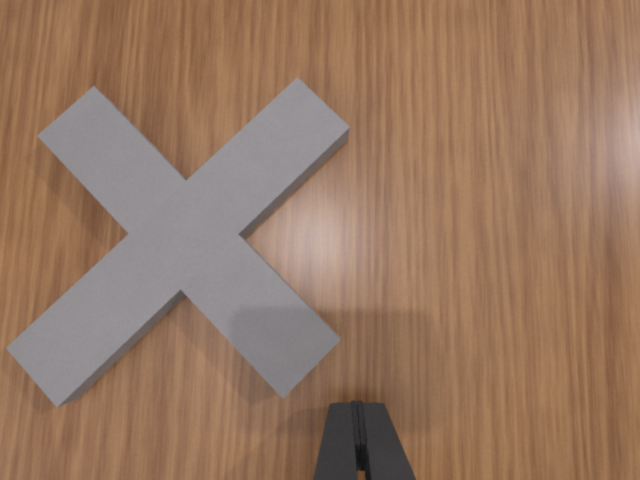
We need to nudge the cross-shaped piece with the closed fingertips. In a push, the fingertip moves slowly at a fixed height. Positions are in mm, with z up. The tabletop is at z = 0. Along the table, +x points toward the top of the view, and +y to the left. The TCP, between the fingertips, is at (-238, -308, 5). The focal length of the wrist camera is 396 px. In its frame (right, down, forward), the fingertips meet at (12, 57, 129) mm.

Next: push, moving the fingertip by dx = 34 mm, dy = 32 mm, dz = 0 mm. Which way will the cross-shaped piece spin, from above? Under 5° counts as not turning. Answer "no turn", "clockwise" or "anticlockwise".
no turn
